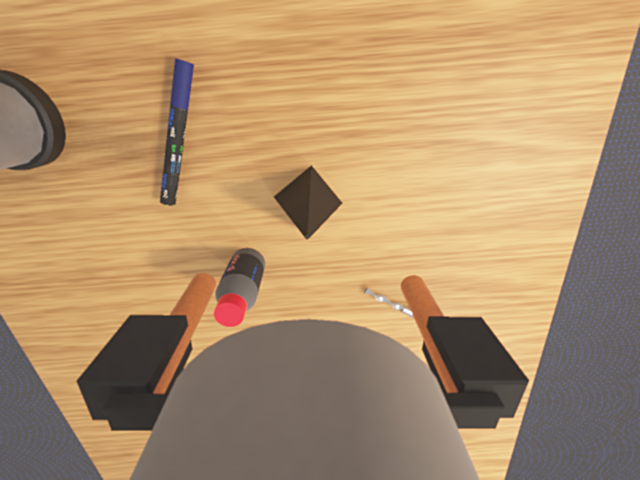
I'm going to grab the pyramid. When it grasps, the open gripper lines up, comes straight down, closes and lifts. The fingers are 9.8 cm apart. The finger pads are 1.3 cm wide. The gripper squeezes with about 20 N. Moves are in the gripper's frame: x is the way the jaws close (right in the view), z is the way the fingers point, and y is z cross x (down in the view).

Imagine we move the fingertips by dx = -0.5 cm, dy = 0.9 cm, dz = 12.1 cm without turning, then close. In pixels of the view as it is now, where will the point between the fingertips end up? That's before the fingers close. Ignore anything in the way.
[304, 217]

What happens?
It slips out as the fingers close.

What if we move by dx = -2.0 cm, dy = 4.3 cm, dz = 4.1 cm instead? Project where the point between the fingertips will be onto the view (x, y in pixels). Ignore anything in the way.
[280, 301]

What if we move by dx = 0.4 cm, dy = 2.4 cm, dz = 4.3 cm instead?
[314, 278]

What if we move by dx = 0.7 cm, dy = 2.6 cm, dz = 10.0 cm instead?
[317, 244]

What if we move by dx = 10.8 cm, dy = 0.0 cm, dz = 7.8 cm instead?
[450, 228]

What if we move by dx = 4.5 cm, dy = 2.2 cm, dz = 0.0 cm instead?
[388, 315]

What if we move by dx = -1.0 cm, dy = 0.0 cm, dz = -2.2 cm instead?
[288, 308]

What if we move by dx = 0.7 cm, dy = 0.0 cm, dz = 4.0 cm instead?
[320, 249]

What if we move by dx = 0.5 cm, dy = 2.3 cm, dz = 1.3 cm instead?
[317, 304]
